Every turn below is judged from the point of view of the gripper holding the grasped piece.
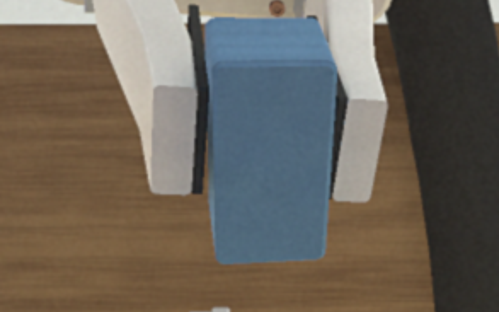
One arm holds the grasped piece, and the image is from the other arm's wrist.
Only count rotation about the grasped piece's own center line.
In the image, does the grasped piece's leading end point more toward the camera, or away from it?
toward

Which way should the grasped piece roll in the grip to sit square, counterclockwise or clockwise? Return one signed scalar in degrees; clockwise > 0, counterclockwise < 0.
-4.7

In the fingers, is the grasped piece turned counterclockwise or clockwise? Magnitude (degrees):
4.7° clockwise
